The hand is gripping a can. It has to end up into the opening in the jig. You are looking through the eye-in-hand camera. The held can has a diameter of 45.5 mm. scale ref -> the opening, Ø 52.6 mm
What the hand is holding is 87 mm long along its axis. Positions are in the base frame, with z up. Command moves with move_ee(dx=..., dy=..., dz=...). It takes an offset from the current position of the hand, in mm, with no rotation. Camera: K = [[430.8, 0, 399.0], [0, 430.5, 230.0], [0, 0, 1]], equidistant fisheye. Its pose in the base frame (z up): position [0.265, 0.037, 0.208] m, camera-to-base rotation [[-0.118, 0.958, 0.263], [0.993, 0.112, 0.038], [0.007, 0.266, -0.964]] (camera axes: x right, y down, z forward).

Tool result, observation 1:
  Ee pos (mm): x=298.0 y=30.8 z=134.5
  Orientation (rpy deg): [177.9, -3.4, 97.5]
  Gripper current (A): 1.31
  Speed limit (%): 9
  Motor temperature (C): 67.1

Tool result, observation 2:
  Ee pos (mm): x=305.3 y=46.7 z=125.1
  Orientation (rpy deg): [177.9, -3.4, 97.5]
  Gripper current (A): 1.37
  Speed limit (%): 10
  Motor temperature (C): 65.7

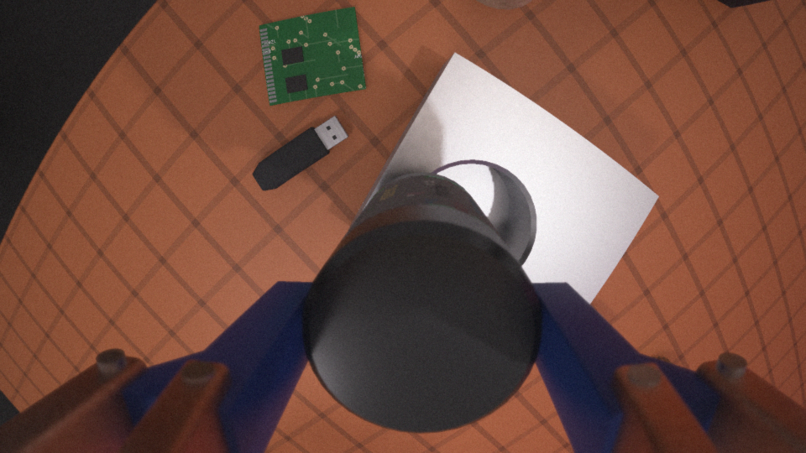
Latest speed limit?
10%

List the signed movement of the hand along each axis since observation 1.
x=7.3 y=15.9 z=-9.4
